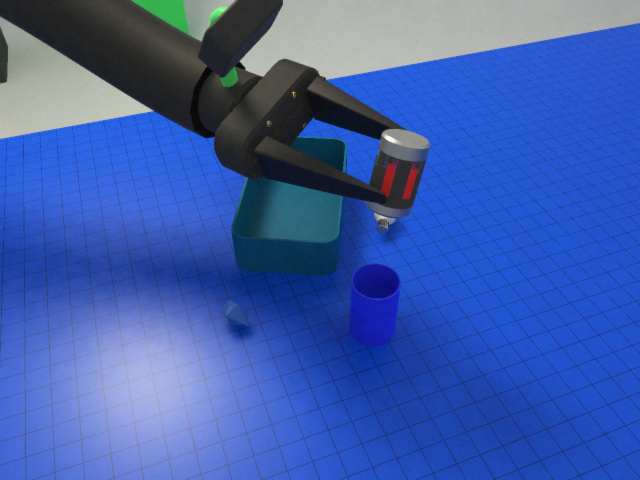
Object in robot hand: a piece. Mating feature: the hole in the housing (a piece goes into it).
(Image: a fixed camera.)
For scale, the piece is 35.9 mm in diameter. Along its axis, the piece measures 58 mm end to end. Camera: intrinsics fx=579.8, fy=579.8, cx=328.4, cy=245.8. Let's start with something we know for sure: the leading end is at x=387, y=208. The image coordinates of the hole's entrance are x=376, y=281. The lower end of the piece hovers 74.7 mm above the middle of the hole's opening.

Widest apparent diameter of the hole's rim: 47 px
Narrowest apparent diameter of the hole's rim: 34 px
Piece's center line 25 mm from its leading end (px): x=395, y=178
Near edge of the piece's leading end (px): x=387, y=217
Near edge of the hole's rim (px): x=374, y=298
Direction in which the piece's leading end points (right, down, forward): [-0.20, 0.86, 0.47]
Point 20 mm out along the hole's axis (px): x=377, y=264
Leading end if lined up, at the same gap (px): x=382, y=213
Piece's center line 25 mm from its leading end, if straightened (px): x=389, y=182
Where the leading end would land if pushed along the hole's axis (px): x=380, y=275
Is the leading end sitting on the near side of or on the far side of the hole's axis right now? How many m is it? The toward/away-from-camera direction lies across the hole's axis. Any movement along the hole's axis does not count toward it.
0.007 m to the far side
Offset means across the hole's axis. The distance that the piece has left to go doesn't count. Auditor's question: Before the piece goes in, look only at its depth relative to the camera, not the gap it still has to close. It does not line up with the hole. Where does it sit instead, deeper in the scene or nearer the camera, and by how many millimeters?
Deeper in the scene, 7 mm
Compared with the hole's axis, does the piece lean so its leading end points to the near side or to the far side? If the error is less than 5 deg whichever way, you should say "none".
Near side
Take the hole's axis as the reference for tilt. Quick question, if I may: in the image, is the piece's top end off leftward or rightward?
It is off 9° rightward.
